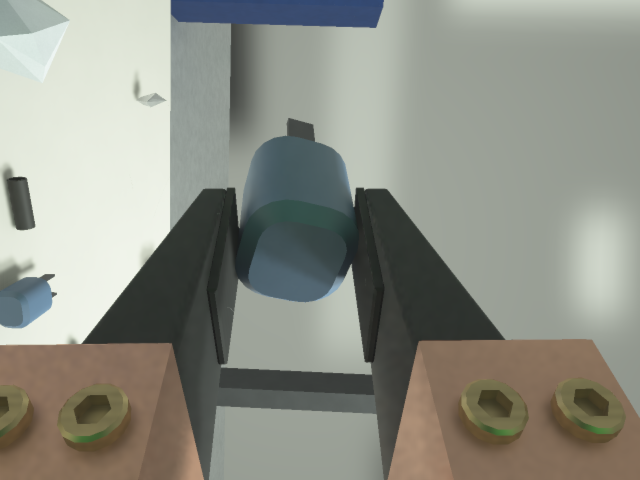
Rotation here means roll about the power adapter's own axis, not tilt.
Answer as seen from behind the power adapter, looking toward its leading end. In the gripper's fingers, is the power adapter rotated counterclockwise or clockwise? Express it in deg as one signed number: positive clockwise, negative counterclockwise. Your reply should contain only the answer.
16
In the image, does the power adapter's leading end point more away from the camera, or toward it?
Away
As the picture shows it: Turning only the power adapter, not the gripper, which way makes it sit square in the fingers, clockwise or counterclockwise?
Counterclockwise
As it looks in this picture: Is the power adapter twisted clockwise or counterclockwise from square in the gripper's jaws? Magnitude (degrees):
Clockwise, 16°
